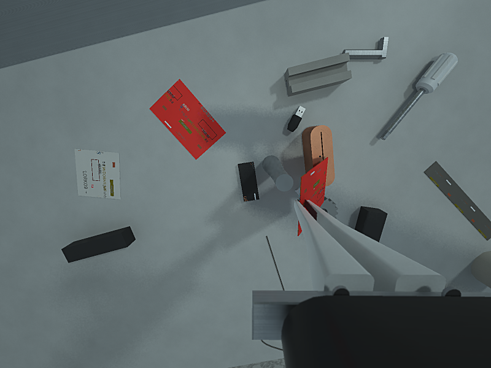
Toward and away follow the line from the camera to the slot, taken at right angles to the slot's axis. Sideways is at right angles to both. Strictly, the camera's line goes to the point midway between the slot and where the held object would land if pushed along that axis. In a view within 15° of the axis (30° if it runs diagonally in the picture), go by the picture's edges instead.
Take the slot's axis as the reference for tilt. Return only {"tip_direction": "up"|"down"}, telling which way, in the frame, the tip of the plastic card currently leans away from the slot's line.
{"tip_direction": "up"}
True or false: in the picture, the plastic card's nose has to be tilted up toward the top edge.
False
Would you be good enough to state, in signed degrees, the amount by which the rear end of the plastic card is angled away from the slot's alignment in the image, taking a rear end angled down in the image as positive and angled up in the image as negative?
+17.8°
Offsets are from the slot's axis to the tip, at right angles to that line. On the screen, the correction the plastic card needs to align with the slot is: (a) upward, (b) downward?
(a) upward
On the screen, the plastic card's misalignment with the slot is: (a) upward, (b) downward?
(b) downward
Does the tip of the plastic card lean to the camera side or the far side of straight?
It leans to the far side, by 27.9°.
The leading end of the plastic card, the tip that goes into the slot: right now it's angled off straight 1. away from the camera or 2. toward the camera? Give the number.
1
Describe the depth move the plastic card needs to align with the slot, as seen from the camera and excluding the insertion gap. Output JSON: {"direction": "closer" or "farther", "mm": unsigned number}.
{"direction": "closer", "mm": 14}
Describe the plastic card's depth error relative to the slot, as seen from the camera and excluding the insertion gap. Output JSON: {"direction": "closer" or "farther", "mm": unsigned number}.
{"direction": "farther", "mm": 14}
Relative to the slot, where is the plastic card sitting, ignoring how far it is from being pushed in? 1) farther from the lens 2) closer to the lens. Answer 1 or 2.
1
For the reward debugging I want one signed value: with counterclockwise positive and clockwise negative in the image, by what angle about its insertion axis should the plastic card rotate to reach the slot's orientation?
9.3°
